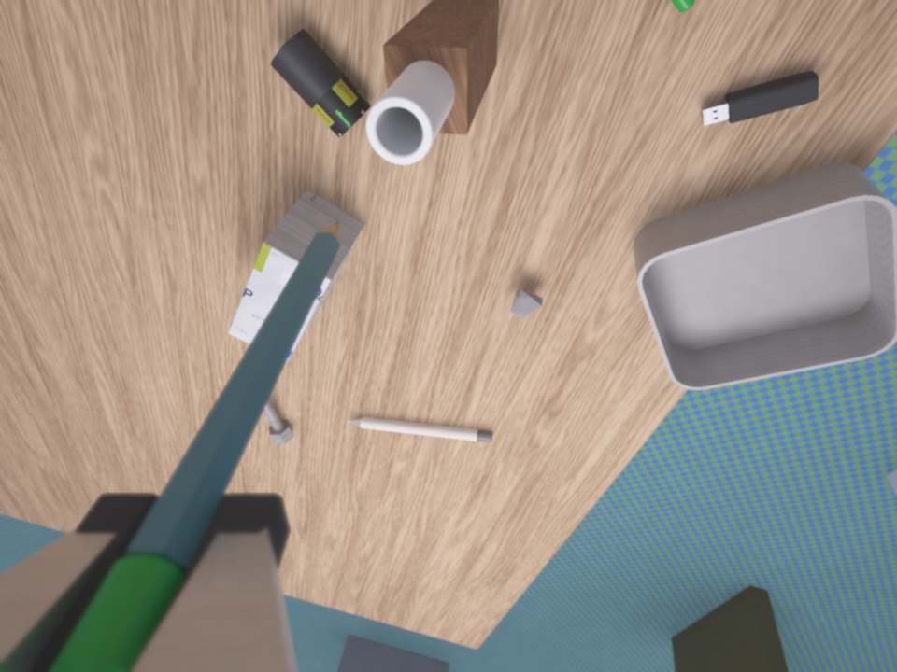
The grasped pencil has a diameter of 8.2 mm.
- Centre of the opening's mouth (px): x=398, y=132
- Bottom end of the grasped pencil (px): x=337, y=222
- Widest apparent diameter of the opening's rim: 51 px
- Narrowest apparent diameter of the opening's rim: 44 px
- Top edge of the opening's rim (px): x=397, y=107
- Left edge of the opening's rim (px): x=375, y=130
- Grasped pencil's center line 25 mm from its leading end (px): x=320, y=255
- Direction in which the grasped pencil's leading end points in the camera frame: [0.00, -0.53, 0.85]
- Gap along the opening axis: 30 mm
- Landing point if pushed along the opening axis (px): x=366, y=179
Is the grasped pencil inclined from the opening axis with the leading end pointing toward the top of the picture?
No
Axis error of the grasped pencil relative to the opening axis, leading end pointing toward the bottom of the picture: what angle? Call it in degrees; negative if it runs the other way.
9.3
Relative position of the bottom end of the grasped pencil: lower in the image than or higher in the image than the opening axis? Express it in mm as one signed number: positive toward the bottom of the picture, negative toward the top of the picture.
17
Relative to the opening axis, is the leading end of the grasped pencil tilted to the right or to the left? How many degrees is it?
9.9° left
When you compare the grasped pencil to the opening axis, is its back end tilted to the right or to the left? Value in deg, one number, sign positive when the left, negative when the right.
-9.9
